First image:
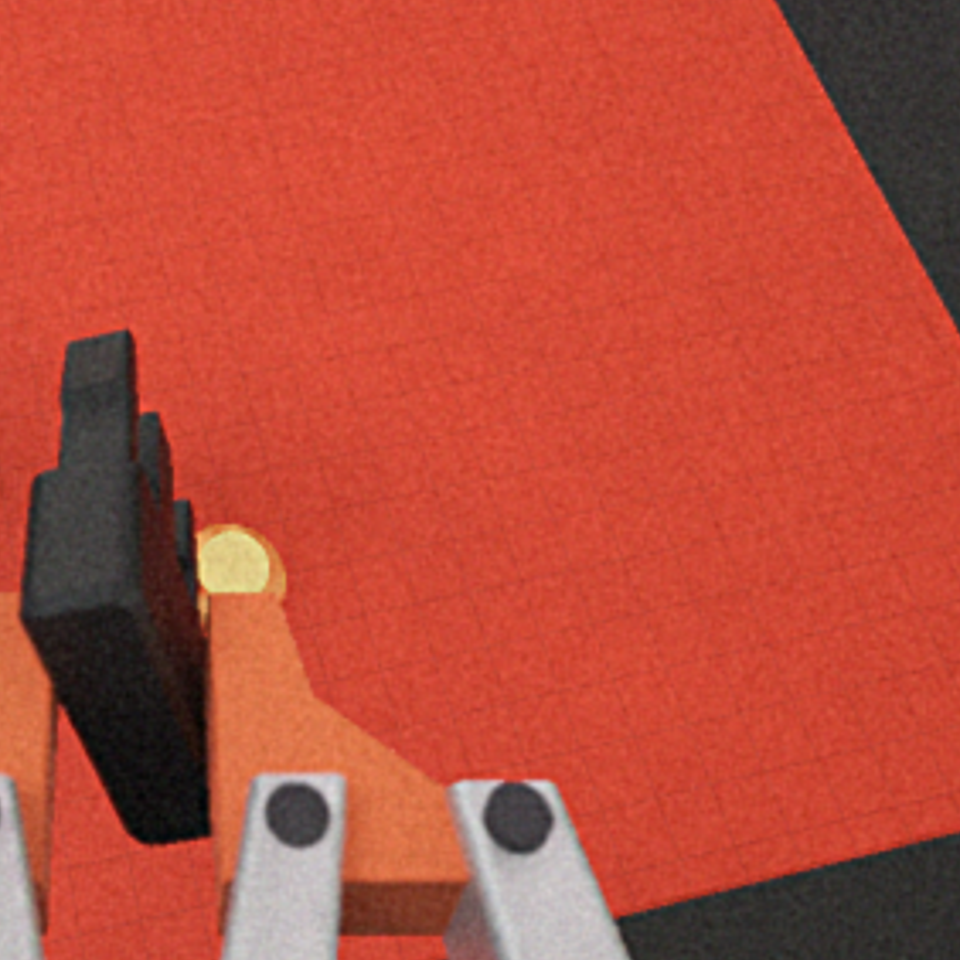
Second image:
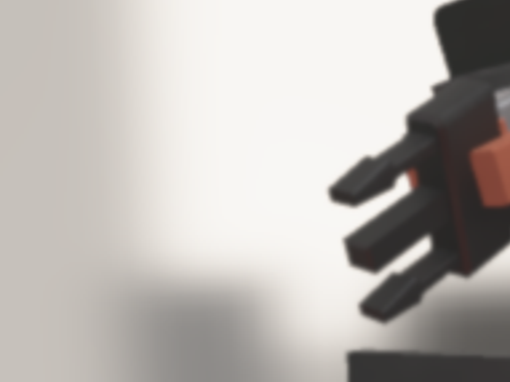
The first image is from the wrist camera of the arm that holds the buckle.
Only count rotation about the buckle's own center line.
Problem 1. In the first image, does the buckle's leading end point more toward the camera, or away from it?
Away

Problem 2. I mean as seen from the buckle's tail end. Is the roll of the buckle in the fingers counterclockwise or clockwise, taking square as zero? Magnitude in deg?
Counterclockwise, 16 degrees

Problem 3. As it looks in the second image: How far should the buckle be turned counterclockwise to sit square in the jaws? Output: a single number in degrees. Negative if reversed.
16

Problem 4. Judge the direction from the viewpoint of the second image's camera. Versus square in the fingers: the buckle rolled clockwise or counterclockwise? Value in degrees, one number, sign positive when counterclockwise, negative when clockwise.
-16
